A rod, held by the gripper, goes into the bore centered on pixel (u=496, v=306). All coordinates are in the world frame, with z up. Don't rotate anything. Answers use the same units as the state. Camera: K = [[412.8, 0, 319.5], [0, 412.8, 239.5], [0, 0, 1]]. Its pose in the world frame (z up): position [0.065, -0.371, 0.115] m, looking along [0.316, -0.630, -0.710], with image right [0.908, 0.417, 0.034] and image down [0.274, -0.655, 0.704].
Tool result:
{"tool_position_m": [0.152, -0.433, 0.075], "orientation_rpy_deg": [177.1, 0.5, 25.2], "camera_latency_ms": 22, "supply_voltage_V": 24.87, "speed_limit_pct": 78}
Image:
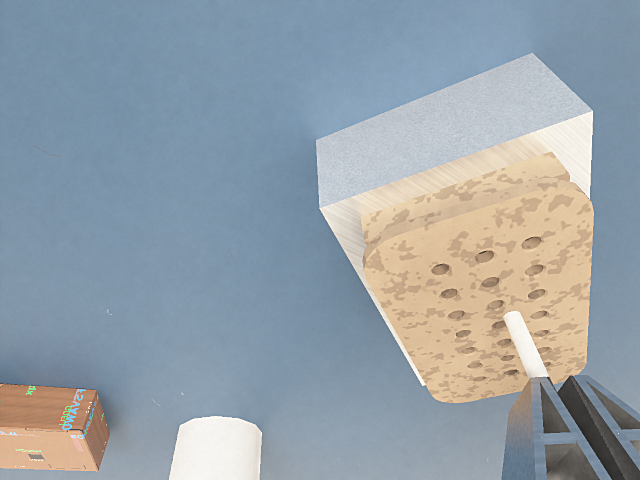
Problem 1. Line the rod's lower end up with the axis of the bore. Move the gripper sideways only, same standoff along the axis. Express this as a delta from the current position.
[0.002, -0.005, 0.000]

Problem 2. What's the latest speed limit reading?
78%
